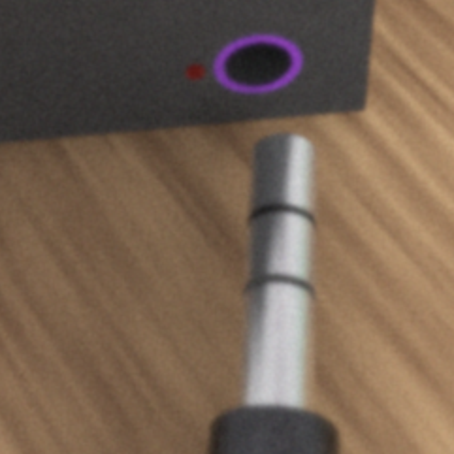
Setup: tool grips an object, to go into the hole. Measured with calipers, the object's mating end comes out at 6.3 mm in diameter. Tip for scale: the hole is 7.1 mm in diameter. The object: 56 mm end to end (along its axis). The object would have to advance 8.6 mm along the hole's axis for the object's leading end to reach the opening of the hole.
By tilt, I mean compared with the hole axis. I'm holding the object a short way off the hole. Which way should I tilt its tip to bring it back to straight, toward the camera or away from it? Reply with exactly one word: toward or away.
toward
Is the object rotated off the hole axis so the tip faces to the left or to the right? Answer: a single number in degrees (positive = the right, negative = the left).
8.6
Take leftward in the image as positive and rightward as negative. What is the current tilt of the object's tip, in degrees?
-8.6°
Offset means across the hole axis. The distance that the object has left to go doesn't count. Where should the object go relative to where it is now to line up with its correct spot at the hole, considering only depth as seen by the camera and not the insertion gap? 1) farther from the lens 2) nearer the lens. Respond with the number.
2
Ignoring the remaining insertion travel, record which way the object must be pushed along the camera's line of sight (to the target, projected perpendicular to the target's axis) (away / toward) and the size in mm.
Toward, 2.7 mm
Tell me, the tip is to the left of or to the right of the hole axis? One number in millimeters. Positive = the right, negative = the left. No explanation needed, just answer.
1.3
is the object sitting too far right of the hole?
yes
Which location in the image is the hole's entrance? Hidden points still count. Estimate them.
(258, 64)
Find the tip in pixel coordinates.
(284, 146)
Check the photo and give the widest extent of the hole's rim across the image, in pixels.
70
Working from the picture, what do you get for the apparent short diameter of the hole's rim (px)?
45
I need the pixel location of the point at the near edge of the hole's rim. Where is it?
(254, 42)
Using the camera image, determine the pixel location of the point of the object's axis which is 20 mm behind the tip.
(278, 327)
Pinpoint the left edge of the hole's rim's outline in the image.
(223, 69)
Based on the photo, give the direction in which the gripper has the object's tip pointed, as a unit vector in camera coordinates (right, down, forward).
[0.09, -0.74, 0.66]
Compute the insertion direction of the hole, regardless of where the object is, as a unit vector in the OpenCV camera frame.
[-0.07, -0.75, 0.65]
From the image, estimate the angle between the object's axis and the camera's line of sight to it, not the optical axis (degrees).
52.2
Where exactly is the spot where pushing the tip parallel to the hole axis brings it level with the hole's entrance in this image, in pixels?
(273, 79)
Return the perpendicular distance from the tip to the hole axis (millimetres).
3.0
